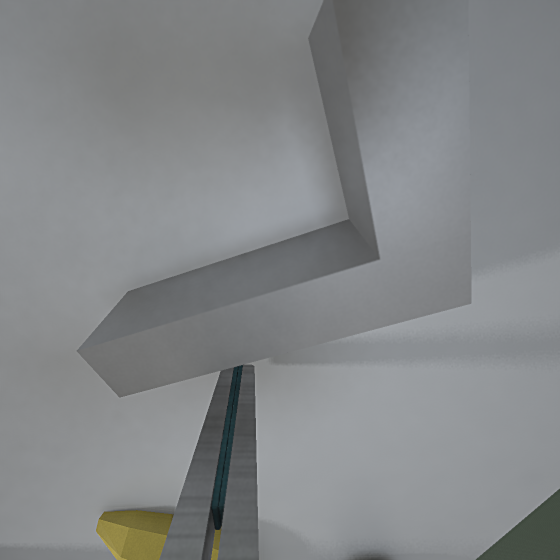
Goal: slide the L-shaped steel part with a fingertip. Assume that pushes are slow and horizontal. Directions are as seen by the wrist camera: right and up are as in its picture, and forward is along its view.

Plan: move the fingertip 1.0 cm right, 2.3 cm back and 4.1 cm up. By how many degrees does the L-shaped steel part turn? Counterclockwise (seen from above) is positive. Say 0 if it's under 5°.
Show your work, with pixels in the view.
The push goes from (239, 373) to (264, 253).
In the view, it goes mostly up.
The center of mass is at (298, 252). Projected to the push's height, it's at (297, 244).
The push's line passes left of the center of mass.
Pushing up, left of the center of mass, turns it clockwise.
Answer: -23
